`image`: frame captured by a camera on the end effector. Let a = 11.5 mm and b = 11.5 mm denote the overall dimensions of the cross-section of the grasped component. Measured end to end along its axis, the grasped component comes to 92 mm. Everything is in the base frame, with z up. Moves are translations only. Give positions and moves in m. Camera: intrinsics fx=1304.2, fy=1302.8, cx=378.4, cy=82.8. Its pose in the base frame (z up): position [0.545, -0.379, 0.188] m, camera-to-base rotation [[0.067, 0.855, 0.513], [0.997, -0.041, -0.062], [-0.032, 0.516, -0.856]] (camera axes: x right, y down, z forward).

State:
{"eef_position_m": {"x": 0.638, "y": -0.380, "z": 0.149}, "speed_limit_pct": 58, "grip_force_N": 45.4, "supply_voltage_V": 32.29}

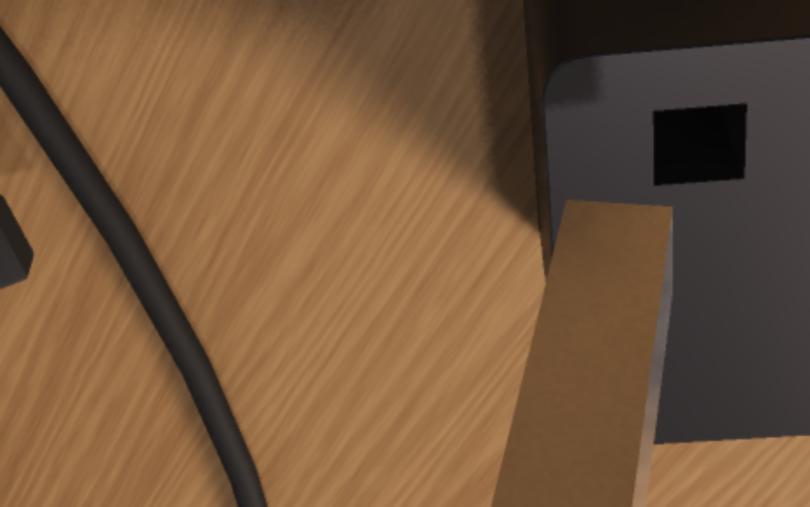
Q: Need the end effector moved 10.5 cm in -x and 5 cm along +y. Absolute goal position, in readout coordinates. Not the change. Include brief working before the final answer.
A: Now at {"x": 0.638, "y": -0.380, "z": 0.149}
Move by {"x": -0.105, "y": 0.050, "z": 0.000}
x: 0.638 - 0.105 = 0.533
y: -0.380 + 0.050 = -0.330
z: 0.149 + 0.000 = 0.149
So: {"x": 0.533, "y": -0.330, "z": 0.149}
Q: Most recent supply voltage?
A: 32.29 V
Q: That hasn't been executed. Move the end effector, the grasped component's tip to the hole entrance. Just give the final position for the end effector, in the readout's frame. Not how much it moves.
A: {"x": 0.644, "y": -0.366, "z": 0.122}
